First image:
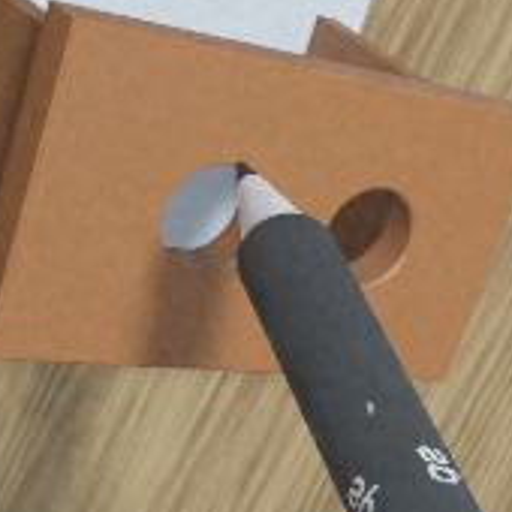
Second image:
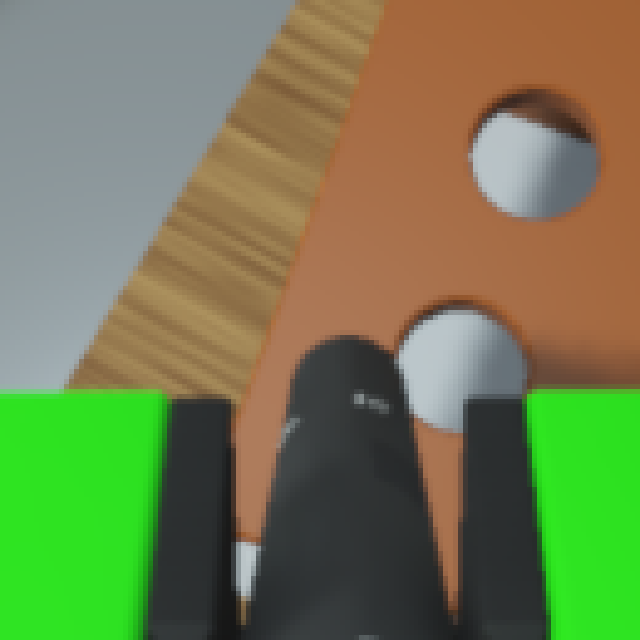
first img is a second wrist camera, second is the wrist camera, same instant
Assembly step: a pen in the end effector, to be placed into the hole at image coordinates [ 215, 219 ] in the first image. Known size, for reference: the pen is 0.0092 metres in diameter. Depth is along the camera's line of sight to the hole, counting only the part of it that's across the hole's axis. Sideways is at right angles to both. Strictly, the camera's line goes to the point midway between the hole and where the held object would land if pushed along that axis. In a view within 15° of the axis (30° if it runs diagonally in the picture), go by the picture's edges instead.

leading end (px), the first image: (240, 165)
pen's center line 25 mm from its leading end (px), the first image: (306, 298)
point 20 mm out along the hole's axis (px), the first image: (321, 307)
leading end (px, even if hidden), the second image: (348, 367)
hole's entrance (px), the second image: (462, 365)
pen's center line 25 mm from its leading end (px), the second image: (348, 405)
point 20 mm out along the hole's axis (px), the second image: (469, 317)
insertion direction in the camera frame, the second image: [0.02, 0.08, 1.00]
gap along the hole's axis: 7.8 mm
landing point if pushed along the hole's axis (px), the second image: (350, 383)
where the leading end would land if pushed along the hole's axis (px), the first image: (199, 133)

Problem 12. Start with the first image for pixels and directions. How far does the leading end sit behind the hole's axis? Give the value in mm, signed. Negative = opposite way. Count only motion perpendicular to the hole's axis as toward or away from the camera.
-8.3

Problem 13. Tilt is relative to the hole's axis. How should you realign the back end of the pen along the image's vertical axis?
Tilt it up

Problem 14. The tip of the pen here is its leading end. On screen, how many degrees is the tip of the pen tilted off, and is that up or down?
13°, up

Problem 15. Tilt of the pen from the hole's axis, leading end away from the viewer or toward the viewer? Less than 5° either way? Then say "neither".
away

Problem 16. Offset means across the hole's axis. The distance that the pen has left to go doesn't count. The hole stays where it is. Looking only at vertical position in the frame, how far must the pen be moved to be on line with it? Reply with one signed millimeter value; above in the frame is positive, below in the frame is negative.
-5.9 mm

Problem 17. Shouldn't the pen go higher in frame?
No

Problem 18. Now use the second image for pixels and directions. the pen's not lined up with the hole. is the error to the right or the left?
to the left

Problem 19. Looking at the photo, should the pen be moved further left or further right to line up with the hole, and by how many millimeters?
Further right, 10.0 mm
